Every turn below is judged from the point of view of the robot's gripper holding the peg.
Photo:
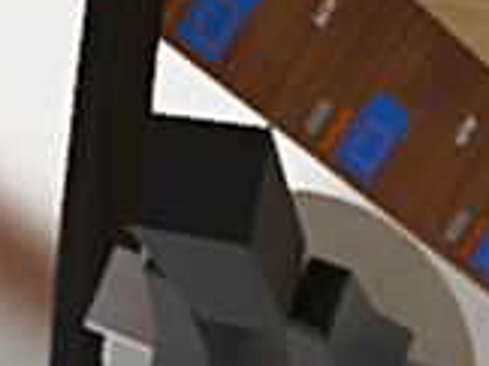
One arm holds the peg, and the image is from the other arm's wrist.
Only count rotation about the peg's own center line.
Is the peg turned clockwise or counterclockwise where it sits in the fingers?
clockwise
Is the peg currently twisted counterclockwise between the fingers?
no
